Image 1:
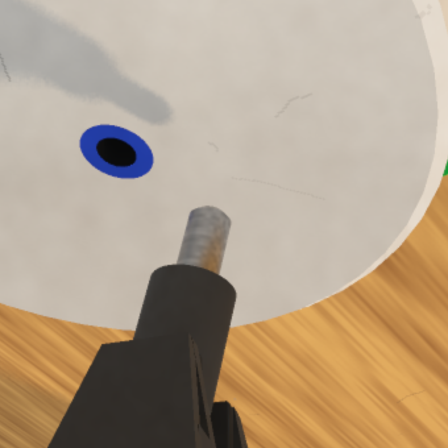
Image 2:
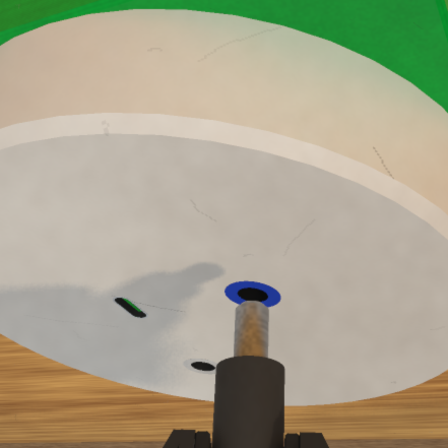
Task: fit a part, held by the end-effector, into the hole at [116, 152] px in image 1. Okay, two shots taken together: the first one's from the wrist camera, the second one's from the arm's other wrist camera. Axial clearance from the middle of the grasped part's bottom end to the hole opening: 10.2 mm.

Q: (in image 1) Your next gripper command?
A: Tilt the part's tail end 3 deg left and 5 deg towards the camera, pivoting on its tip. Shift the part 14.6 mm left and 6.9 mm away from the camera. Then slide it straight in.
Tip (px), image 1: (211, 214)
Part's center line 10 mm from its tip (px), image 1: (194, 281)
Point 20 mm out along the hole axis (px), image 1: (71, 265)
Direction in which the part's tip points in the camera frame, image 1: [0.21, -0.82, 0.54]
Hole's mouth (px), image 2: (252, 294)
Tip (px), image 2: (252, 305)
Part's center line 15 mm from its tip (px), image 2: (249, 393)
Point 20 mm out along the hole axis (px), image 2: (238, 394)
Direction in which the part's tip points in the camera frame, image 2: [0.02, -0.90, 0.43]
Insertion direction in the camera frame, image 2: [0.12, -0.90, 0.43]
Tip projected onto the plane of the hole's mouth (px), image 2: (260, 251)
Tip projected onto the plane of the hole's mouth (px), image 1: (228, 157)
